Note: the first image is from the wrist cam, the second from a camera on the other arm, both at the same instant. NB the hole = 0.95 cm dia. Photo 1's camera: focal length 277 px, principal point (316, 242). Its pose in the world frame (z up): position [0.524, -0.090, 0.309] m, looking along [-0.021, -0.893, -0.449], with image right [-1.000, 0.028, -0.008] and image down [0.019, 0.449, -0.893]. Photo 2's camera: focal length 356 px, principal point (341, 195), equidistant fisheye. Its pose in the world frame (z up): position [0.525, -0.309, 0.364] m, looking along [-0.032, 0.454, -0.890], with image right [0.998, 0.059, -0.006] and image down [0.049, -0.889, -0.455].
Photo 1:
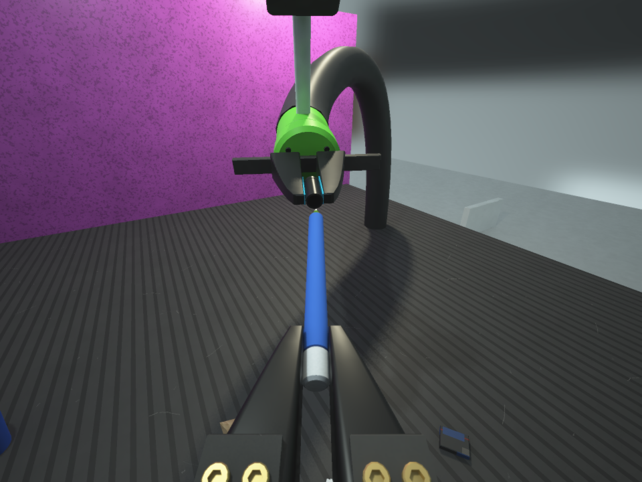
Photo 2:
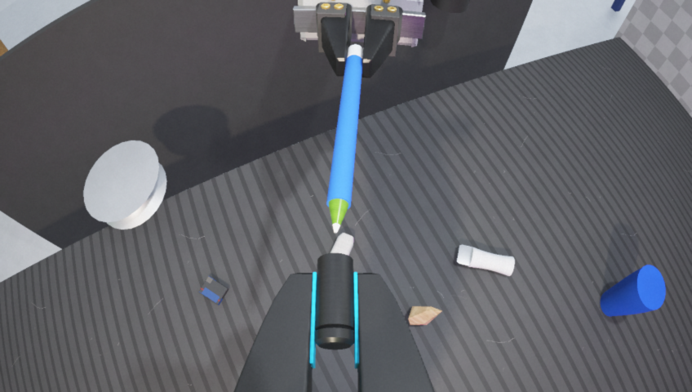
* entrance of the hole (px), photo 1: (314, 201)
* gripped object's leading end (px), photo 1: (316, 209)
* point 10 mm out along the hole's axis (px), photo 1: (315, 208)
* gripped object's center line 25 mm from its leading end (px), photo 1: (316, 229)
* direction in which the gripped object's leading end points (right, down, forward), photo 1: [0.00, -0.57, 0.82]
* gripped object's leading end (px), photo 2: (335, 232)
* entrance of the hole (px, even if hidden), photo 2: (335, 261)
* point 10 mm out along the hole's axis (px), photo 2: (335, 236)
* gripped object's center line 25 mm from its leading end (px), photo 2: (341, 176)
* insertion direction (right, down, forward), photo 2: [0.00, 0.79, -0.62]
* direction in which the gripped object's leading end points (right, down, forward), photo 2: [-0.09, 0.82, -0.57]
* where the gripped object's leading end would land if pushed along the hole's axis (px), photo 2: (335, 261)
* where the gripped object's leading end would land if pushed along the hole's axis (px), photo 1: (314, 201)
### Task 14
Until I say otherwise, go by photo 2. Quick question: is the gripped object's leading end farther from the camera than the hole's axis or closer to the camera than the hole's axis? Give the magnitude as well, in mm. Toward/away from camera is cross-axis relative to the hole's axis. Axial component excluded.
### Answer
0.0 mm
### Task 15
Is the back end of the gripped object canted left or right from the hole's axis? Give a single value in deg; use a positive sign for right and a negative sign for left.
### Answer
5
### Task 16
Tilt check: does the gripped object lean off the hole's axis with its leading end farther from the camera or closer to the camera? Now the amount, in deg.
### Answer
3° farther
